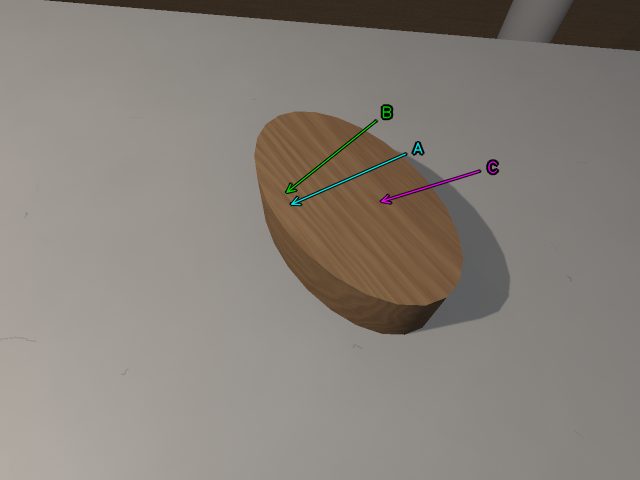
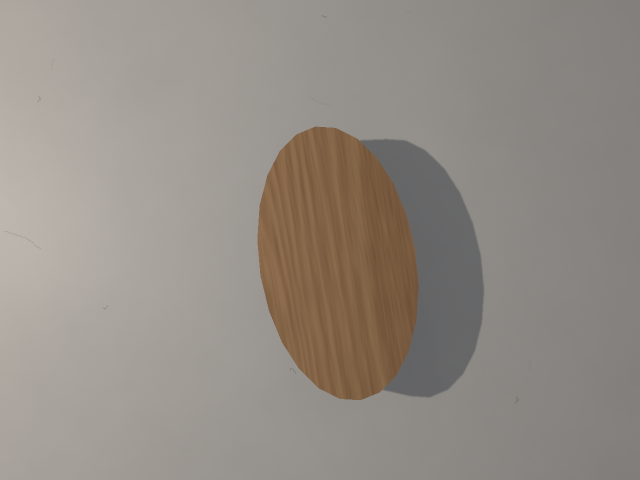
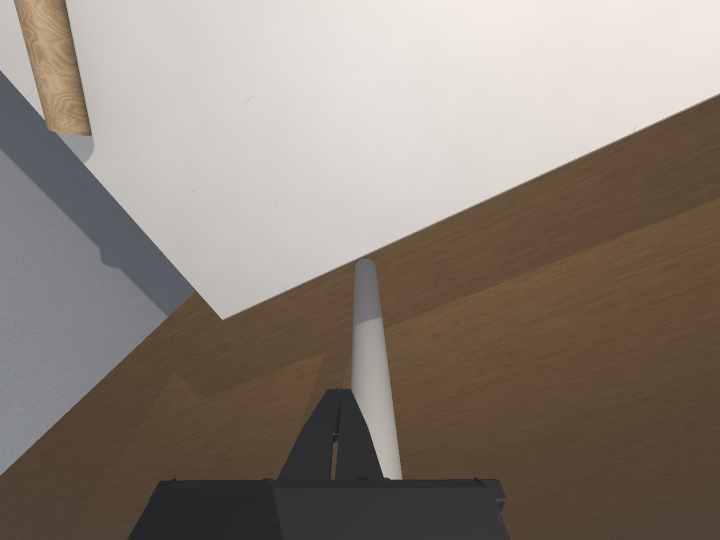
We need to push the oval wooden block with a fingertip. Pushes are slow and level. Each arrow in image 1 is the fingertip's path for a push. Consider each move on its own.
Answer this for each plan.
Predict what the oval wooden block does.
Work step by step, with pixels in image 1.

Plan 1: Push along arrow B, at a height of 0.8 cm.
Center of mass: [346, 214]
Path: [376, 121] to [287, 192]
Looking along the push, its line passes 4.2 cm right of the center of mass.
Pushing on the right turns it counterclockwise.
Answer: It slides, and turns counterclockwise by about 30° (seen from above).

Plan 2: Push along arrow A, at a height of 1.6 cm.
Center of mass: [346, 214]
Path: [405, 153] to [291, 204]
Looking along the push, its line passes 2.4 cm right of the center of mass.
Pushing on the right turns it counterclockwise.
Answer: It slides, and turns counterclockwise by about 45° (seen from above).
